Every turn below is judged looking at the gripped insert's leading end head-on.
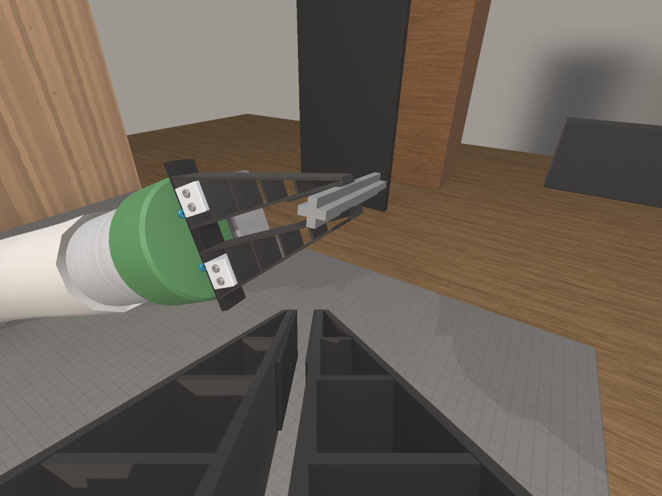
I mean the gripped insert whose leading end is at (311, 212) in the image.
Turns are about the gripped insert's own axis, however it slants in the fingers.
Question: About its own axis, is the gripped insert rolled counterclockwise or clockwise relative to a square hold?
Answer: clockwise
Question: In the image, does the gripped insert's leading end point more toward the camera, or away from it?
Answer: toward
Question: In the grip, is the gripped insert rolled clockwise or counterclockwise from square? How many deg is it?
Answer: 24° clockwise
